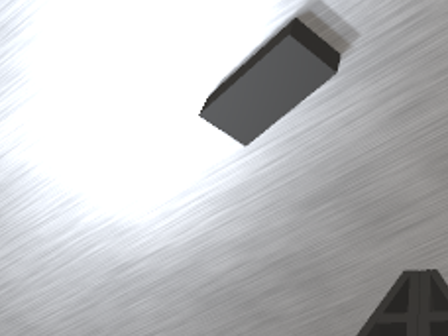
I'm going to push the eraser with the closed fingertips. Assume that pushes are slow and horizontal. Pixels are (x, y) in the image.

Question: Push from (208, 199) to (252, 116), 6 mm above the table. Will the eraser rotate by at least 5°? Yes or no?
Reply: No

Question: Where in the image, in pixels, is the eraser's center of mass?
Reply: (269, 85)

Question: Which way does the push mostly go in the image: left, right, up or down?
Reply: up
